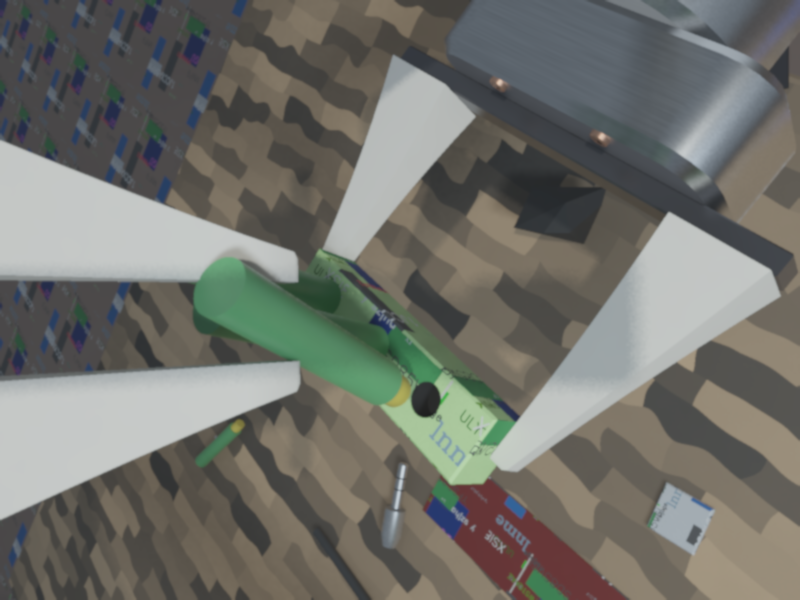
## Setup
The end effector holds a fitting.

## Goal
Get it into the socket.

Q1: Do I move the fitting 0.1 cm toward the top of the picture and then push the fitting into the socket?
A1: No. That move goes the wrong way. Tilt the fitting's tail end 12° toward the bottom of the picture and 6° away from the viewer, pivoting on its tip. Shift the fitting 0.1 cm toward the bottom of the picture. Then guide it straight in.
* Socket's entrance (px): [425, 399]
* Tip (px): [396, 391]
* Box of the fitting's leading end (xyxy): [381, 375, 411, 407]
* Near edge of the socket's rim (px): [440, 401]
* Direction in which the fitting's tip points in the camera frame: [0.46, 0.38, 0.80]
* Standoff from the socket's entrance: 1.3 cm
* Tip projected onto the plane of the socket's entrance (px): [426, 395]
